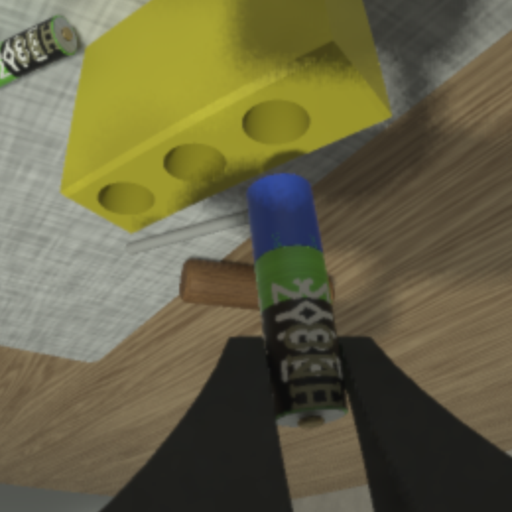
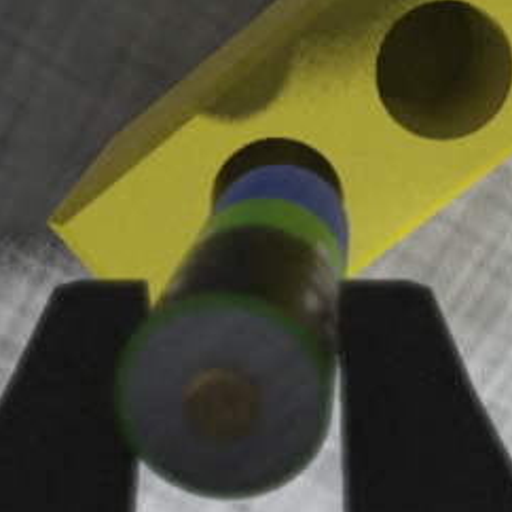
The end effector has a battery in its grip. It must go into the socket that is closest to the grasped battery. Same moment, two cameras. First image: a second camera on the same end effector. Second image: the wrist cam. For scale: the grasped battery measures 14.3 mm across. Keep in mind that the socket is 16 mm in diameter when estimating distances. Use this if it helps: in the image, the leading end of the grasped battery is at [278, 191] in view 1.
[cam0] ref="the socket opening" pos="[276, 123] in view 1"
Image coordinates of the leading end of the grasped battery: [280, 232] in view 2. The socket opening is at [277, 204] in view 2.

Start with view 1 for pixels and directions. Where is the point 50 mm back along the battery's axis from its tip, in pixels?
[310, 418]
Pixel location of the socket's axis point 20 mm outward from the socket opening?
[281, 192]
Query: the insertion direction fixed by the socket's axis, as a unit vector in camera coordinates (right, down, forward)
[0.00, -0.92, 0.40]
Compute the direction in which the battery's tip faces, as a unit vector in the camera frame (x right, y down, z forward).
[-0.07, -0.92, 0.39]
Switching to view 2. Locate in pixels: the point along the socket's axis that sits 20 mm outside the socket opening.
[276, 245]
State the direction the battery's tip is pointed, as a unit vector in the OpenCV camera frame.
[0.07, -0.31, 0.95]
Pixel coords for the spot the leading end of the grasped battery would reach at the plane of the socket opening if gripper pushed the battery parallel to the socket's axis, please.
[281, 194]
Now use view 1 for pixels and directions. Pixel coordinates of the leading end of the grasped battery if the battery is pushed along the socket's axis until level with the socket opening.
[273, 126]
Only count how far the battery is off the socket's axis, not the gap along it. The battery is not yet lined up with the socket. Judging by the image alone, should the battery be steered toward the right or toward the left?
Toward the right
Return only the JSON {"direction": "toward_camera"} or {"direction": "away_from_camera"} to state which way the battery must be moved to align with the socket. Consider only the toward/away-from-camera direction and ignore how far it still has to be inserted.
{"direction": "toward_camera"}
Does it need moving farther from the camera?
No.
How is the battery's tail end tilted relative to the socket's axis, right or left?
right
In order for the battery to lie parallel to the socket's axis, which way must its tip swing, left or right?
right
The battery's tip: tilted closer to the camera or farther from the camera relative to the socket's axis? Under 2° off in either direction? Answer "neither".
neither
